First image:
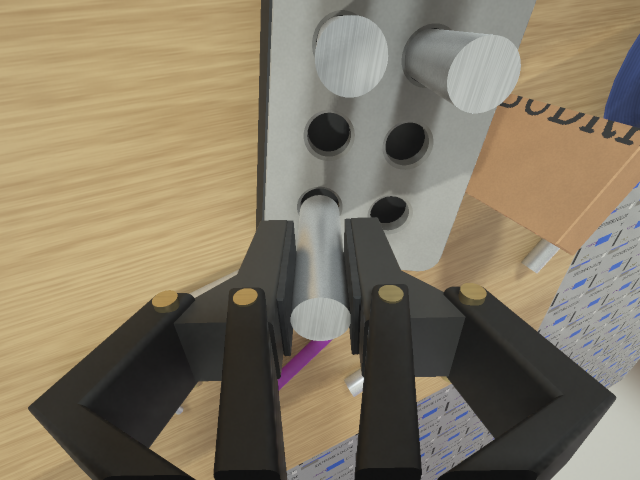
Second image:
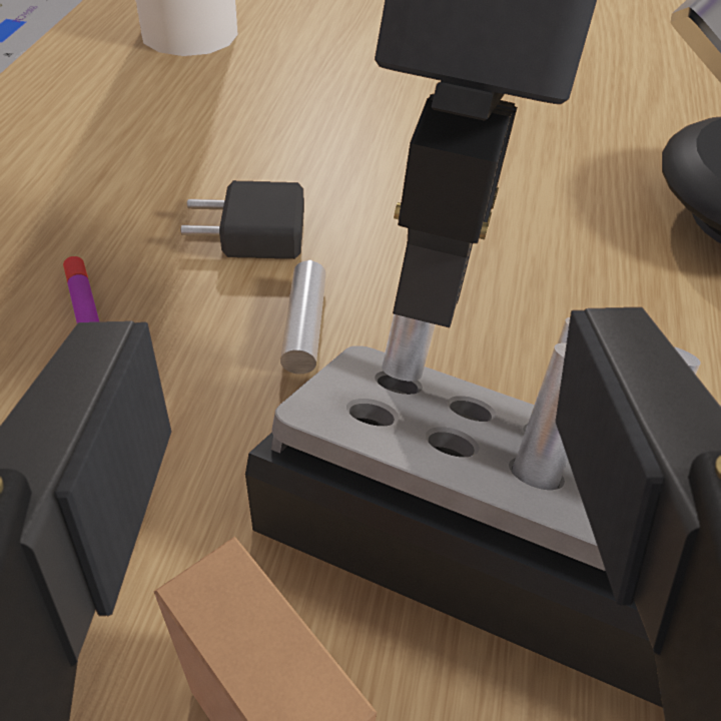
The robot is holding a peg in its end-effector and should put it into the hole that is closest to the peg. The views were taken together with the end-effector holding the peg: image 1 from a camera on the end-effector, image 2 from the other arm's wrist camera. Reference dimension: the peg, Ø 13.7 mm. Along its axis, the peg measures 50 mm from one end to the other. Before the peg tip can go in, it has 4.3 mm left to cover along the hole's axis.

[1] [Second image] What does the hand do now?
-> It's lined up and straight, so push it straight in.
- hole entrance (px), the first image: (319, 207)
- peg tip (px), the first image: (319, 213)
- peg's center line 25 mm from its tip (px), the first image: (320, 254)
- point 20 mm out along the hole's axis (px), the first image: (319, 237)
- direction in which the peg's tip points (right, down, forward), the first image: [-0.01, -0.55, 0.84]
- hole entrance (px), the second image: (398, 382)
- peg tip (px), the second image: (401, 370)
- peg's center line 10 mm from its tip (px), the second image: (408, 343)
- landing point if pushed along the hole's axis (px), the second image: (398, 382)
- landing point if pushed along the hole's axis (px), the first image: (319, 207)

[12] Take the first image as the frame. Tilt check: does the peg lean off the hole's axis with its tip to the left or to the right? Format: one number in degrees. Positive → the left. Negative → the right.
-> 0
